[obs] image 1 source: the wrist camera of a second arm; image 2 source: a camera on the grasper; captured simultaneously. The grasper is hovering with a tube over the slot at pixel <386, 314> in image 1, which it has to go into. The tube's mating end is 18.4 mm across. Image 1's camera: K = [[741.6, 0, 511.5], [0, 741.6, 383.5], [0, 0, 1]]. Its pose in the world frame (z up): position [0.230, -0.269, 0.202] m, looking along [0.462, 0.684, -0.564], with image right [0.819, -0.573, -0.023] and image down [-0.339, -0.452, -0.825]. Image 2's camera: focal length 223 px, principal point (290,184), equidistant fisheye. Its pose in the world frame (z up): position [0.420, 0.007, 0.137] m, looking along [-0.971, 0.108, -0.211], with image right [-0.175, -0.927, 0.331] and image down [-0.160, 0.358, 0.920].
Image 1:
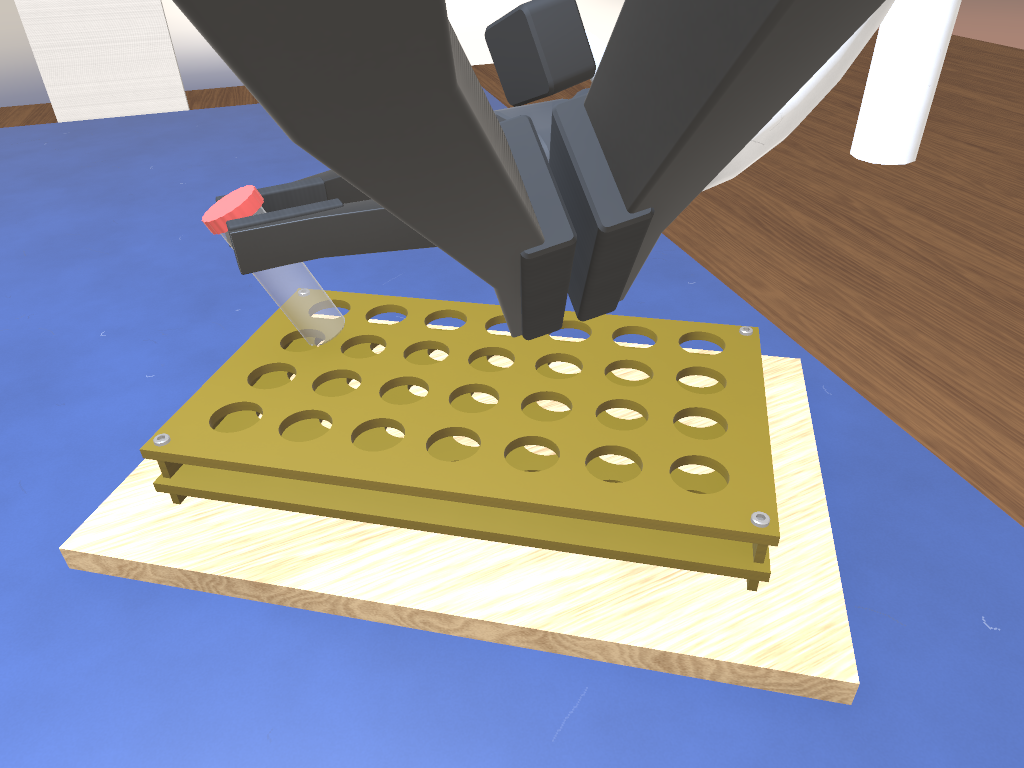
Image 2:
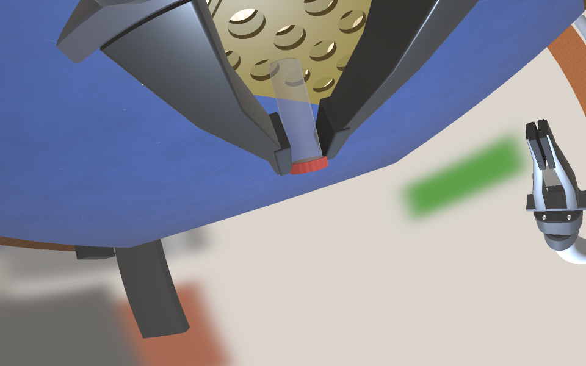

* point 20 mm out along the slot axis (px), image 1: (381,274)
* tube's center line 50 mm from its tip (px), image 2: (303,144)
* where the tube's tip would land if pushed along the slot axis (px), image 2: (279,55)

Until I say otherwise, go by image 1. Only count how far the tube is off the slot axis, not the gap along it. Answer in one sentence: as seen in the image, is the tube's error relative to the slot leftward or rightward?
Its error is leftward.

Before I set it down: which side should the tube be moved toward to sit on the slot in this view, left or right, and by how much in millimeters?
Right, 26 millimeters
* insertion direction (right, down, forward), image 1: [0.02, 0.83, 0.56]
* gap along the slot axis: 7 mm
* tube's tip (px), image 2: (283,63)
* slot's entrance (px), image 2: (246,24)

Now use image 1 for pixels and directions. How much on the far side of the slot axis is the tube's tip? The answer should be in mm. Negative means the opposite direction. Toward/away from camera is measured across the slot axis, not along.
-21

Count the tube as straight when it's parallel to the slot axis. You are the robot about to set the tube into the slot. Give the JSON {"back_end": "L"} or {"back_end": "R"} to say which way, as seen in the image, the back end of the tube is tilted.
{"back_end": "L"}

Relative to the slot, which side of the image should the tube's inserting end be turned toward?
Left
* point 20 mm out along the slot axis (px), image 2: (256,47)
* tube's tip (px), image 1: (327,332)
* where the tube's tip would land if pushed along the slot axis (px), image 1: (330,346)

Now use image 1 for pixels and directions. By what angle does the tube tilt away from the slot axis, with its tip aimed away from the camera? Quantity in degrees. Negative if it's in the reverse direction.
0
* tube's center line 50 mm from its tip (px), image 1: (253,236)

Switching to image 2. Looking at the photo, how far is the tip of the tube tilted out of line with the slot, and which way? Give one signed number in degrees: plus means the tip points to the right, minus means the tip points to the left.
9°

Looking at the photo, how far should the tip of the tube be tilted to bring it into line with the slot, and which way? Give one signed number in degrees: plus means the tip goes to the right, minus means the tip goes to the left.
-9°
